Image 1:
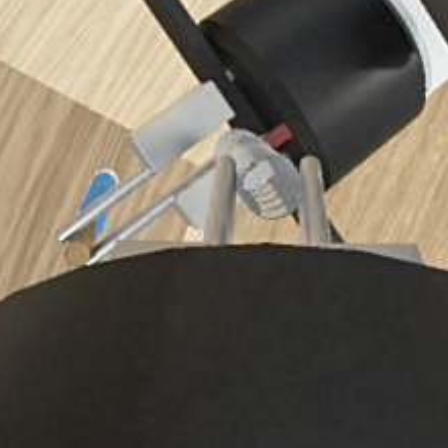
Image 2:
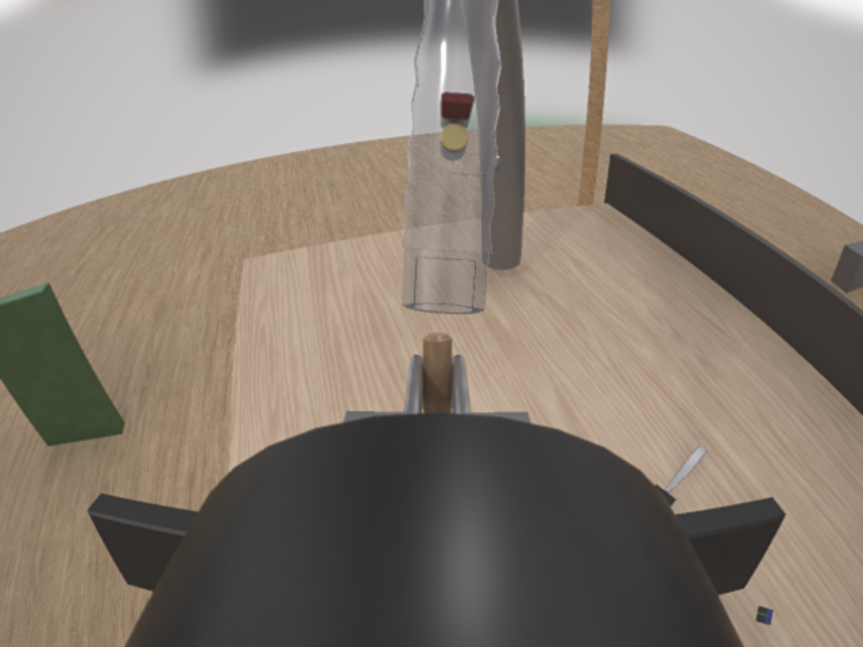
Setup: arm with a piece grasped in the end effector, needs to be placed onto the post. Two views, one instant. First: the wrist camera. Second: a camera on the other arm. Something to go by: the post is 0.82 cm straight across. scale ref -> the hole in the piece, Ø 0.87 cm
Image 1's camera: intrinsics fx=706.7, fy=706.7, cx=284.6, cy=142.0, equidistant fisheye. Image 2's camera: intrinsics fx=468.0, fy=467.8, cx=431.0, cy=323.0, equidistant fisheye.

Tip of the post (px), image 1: [76, 255]
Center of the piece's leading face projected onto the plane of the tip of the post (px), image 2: [442, 403]
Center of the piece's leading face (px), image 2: [443, 308]
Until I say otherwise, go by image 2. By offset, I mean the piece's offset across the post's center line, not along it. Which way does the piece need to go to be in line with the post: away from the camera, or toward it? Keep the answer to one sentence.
It needs to go away from the camera.
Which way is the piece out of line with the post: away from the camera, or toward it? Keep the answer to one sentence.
It is out of line toward the camera.
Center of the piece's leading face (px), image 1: [236, 149]
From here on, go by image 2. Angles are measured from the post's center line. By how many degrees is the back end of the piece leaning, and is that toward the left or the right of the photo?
3°, toward the right.
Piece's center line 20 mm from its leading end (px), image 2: [451, 171]
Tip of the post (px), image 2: [437, 334]
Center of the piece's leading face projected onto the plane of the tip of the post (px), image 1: [231, 143]
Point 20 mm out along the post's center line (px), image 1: [68, 275]
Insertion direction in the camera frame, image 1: [-0.18, -0.13, 0.98]
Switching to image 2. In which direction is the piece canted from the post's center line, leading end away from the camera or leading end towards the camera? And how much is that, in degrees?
0°
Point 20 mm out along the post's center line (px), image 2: [437, 262]
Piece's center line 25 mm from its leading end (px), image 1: [244, 158]
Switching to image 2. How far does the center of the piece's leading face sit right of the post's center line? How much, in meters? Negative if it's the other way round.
+0.0010
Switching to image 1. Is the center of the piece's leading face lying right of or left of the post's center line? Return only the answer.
Right
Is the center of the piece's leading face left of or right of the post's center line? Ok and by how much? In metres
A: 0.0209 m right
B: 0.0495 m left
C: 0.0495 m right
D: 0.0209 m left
C
